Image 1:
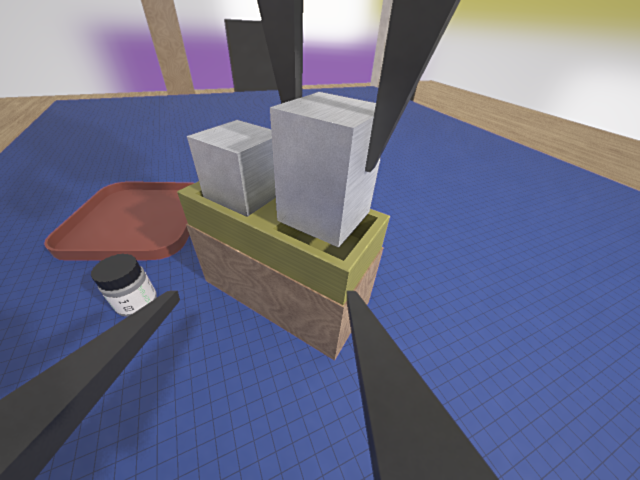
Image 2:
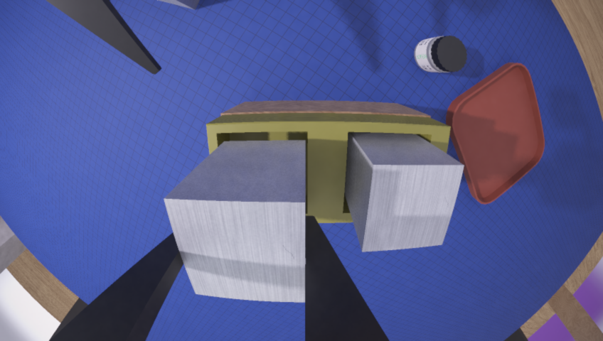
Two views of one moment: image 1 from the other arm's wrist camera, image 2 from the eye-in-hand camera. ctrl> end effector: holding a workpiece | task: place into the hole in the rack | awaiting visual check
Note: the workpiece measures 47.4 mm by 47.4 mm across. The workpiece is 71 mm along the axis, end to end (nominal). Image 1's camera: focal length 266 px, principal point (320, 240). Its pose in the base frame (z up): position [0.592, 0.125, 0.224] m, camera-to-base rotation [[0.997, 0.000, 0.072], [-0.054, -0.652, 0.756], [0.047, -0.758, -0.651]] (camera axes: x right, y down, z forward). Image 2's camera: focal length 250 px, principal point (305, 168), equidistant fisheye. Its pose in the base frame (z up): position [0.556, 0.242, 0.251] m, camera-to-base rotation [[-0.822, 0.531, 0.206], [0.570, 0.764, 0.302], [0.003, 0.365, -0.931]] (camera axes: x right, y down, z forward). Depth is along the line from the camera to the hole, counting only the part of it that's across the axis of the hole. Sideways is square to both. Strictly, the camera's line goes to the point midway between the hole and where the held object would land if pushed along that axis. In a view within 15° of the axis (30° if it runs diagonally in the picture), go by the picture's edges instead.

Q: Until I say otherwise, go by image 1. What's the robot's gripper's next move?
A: It's lined up and straight, so guide it straight in.
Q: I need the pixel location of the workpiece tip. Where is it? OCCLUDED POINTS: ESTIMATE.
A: (325, 215)
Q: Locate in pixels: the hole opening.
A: (327, 222)
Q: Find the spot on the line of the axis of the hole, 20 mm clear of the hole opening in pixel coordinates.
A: (329, 198)
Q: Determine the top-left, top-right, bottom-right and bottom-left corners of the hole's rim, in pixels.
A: (272, 228), (315, 194), (378, 217), (343, 261)
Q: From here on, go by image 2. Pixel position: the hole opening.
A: (263, 175)
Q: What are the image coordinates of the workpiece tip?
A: (266, 178)
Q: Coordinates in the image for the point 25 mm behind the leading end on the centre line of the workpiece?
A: (259, 198)
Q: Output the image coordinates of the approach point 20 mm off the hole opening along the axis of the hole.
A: (257, 189)
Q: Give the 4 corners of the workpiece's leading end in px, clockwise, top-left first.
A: (224, 141), (305, 140), (305, 212), (233, 211)
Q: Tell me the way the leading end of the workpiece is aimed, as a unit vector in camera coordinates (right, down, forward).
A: [0.00, -0.37, 0.93]
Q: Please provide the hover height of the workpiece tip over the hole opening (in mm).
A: 5
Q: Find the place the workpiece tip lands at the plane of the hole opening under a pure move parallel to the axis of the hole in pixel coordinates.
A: (267, 175)
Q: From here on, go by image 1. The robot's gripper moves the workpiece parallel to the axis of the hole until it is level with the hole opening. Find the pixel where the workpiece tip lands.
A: (324, 221)
